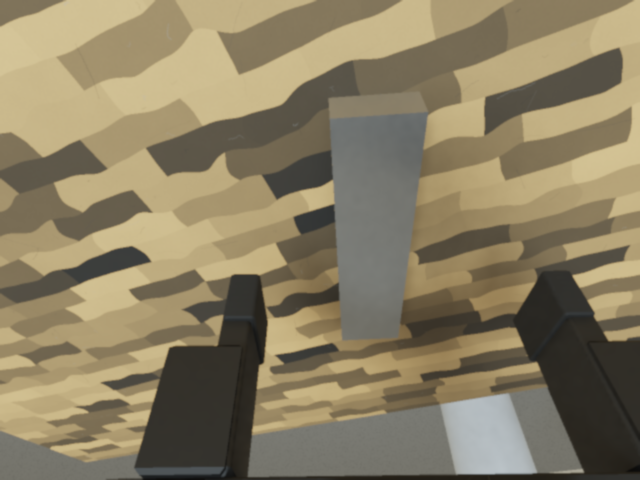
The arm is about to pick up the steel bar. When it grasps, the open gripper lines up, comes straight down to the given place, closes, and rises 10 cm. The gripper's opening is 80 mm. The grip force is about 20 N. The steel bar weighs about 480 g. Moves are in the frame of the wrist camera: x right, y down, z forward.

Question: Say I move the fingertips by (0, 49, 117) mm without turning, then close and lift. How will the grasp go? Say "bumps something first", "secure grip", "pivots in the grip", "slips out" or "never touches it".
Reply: never touches it

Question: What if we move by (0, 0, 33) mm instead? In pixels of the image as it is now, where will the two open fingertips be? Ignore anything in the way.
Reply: (276, 286) and (480, 284)

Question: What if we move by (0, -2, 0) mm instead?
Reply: (264, 293) and (525, 290)

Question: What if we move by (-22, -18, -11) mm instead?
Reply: (180, 240) and (468, 237)

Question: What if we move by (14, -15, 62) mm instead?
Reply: (313, 247) and (486, 245)

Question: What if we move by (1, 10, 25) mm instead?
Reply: (277, 315) and (493, 313)

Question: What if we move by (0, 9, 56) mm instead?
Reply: (282, 300) and (460, 298)

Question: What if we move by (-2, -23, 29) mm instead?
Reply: (269, 226) and (479, 224)
